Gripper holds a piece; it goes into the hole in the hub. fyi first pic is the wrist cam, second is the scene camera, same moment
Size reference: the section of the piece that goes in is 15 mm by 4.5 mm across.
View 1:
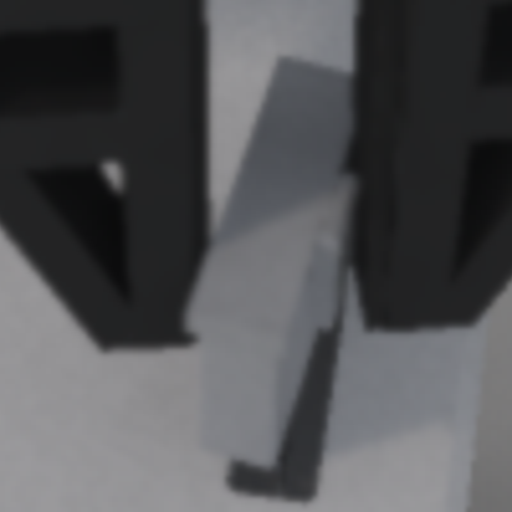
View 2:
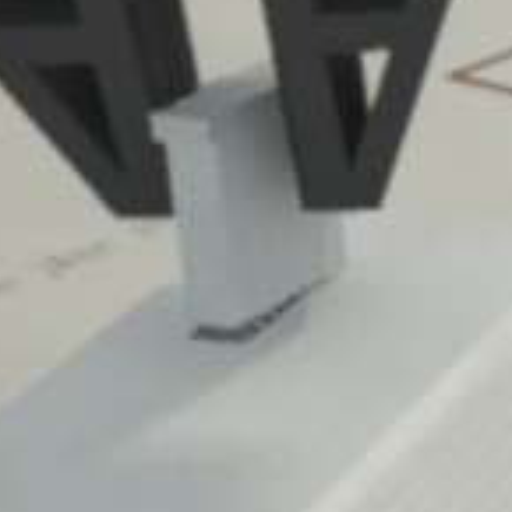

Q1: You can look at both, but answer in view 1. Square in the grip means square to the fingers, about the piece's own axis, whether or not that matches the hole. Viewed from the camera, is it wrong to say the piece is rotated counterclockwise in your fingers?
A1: Yes
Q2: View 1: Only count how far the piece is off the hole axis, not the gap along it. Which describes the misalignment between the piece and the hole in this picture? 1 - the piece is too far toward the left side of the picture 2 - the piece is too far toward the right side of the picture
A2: 1
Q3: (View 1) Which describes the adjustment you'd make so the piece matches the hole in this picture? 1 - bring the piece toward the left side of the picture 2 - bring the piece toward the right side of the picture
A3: 2
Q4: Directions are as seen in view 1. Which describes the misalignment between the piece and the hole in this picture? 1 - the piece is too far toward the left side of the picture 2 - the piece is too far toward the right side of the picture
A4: 1
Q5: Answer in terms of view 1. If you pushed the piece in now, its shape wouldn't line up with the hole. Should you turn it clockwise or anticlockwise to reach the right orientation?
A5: Turn it anticlockwise.
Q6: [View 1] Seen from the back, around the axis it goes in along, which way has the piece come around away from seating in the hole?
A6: Clockwise
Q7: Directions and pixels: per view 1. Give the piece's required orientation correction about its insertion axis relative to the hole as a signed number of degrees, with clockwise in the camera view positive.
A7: -8°
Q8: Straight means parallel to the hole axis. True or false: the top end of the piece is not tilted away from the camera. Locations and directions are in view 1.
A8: True
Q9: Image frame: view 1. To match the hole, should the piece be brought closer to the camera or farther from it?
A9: Closer
